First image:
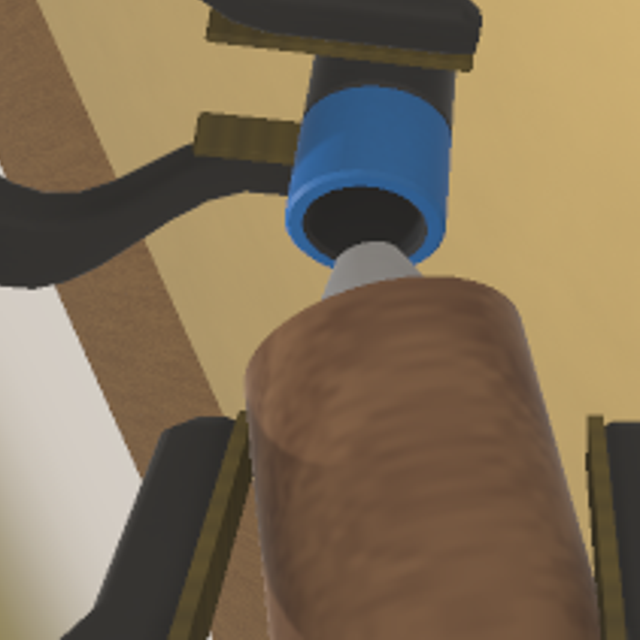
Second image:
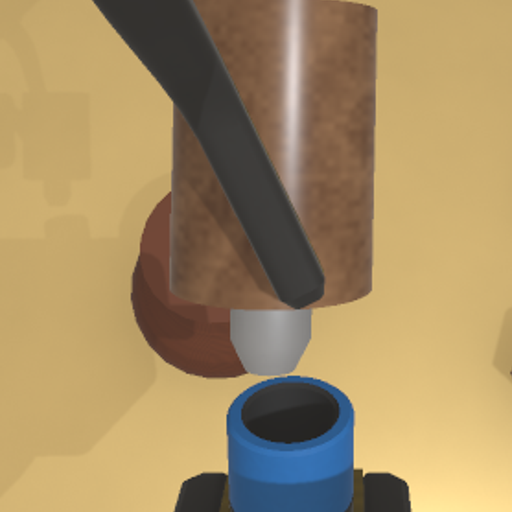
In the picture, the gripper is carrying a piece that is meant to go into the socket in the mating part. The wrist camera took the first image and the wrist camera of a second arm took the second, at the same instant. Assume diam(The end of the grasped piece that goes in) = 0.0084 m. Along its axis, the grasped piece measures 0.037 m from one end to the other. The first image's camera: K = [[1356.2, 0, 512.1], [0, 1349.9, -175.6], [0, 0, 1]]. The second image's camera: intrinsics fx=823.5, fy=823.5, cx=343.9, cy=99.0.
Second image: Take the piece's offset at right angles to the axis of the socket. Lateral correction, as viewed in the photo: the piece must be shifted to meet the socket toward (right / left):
Right
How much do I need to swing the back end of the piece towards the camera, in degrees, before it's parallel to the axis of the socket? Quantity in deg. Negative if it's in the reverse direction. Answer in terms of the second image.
15
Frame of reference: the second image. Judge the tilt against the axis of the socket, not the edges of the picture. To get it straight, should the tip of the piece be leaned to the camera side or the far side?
Lean it 15° to the far side.
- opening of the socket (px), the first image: (364, 227)
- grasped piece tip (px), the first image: (367, 261)
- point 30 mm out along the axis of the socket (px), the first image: (317, 603)
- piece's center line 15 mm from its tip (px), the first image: (401, 442)
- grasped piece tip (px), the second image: (270, 367)
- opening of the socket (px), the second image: (290, 410)
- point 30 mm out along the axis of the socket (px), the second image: (286, 139)
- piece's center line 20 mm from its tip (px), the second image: (274, 176)
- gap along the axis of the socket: 4.9 mm
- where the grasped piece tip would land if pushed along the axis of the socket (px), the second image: (271, 408)
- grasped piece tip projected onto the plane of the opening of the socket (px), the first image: (373, 212)
